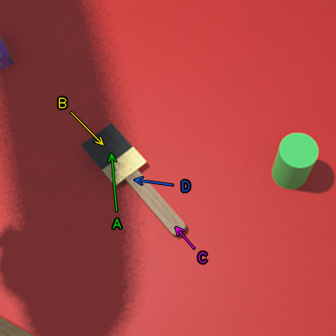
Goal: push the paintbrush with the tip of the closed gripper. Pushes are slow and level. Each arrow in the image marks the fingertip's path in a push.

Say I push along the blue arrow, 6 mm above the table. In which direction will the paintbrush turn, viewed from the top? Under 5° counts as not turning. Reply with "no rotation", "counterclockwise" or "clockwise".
clockwise
